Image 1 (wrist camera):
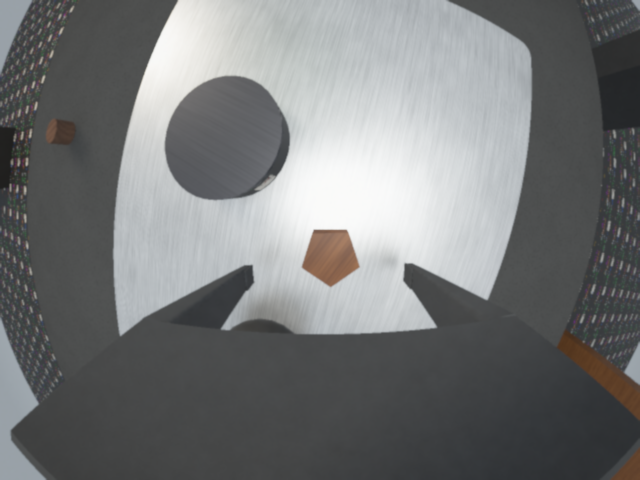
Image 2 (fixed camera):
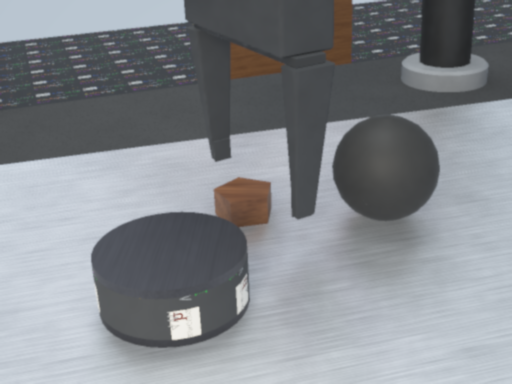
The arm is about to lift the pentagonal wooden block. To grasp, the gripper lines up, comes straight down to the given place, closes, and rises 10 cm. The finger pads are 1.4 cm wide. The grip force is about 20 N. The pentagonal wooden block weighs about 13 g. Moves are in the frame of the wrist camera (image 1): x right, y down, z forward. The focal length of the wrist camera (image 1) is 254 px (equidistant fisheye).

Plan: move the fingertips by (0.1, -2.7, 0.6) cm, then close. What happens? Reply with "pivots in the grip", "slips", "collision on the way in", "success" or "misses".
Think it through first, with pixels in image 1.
Open fingertips: (256, 235) and (402, 234)
Their height above the table: 1.0 cm
Way in: clear.
The fingers overlap it by 0.9 cm from their tips.
Width at the pads: 3.0 cm
Once gripped, the pads press on it about 20° from head-on.
Weight: about 13 g
Center of mass: (330, 254), 1.4 cm horizontally from the middle of where it's gripped
The pads can hold that.
Answer: success
